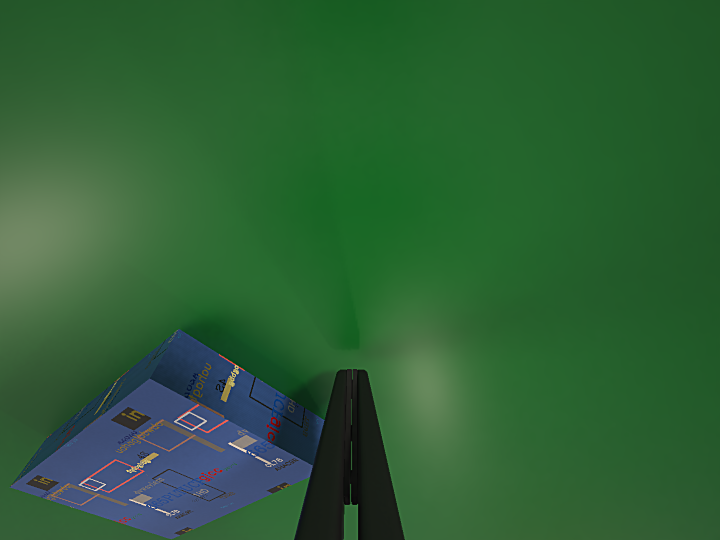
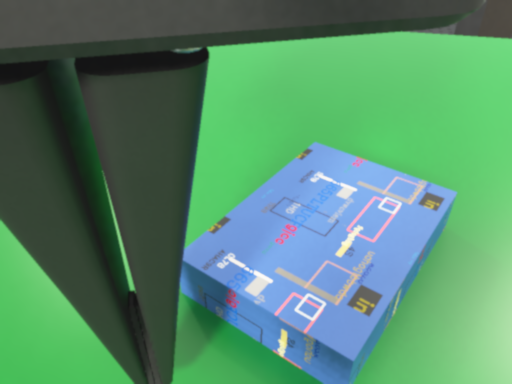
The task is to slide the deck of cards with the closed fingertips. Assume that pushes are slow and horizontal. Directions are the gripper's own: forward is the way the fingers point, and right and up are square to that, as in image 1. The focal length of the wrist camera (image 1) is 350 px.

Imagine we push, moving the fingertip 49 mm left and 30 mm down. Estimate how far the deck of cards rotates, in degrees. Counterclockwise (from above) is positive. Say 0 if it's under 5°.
0

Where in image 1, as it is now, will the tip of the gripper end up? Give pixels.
(226, 425)

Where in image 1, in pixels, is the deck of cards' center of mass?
(174, 453)
